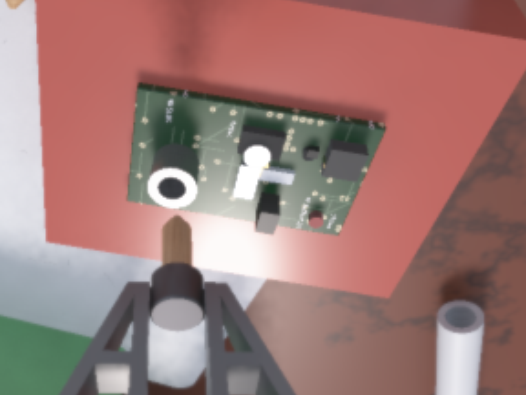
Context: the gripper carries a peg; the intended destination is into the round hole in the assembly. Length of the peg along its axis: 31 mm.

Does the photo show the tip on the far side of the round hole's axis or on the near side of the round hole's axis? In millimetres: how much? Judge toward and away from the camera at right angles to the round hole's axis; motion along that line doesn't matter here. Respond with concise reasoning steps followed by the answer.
Tip at [176, 218], round hole at [172, 188]
Gap along the axis ≈ 8.9 mm
Pushed straight in, it lands at [180, 195]
Its miss has a component of 5.3 px to the far side
Scale that way ≈ 3.07 px/mm
Offset = 5.3 / 3.07 = 1.7 mm
Answer: 1.7 mm to the far side
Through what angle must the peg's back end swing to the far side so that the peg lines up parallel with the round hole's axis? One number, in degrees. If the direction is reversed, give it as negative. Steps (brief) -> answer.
Tip at [176, 218]
30 mm back along its center line: [177, 312]
If it were straight, that would be at [162, 311]
The difference has a component of 1.4 px to the near side
At about 2.99 px/mm, that's 1.4 / 2.99 = 0.5 mm
Its back end leans asin(0.5 / 30) = 1° that way, so its tip points to the far side
Answer: 1
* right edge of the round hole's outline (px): [186, 191]
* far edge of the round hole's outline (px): [170, 199]
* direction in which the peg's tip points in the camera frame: [0.01, -0.74, 0.68]
